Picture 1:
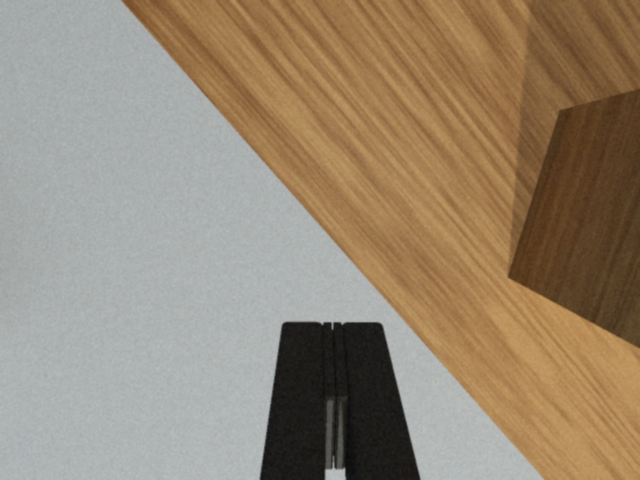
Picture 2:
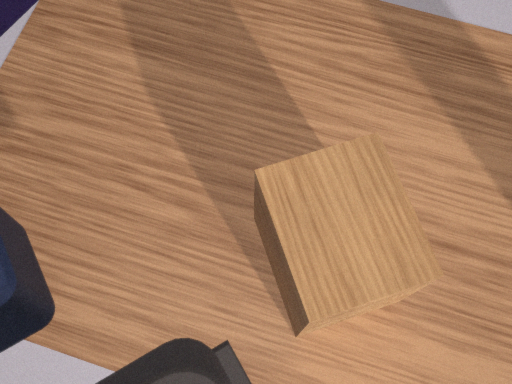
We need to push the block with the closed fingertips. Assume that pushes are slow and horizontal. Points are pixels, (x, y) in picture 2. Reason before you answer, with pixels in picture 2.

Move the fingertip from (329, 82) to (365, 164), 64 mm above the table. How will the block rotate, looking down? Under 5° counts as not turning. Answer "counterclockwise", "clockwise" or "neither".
Center of mass: (333, 242)
Looking along the push, its line passes 23 mm left of the center of mass.
Pushing on the left turns it clockwise.
Answer: clockwise
